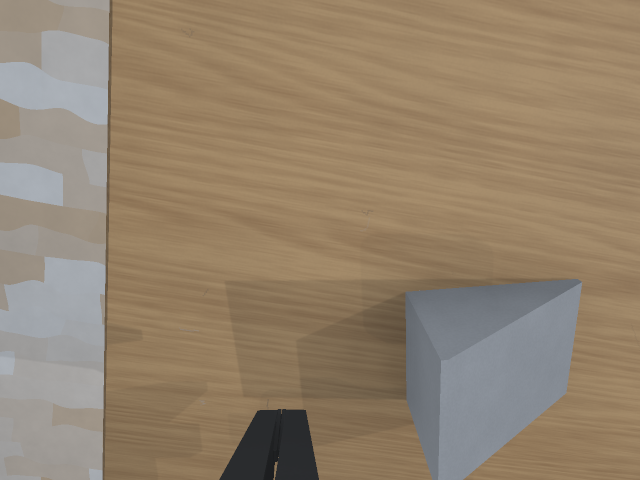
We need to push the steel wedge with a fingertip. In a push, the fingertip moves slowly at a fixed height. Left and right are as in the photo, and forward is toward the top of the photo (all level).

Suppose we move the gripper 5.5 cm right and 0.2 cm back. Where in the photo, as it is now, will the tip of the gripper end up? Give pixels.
(455, 418)

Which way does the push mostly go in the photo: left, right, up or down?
right

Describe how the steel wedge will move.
It slides along with almost no turn.

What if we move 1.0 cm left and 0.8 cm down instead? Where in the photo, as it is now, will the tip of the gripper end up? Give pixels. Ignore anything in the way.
(255, 396)

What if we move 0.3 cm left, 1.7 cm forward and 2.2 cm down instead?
(277, 328)
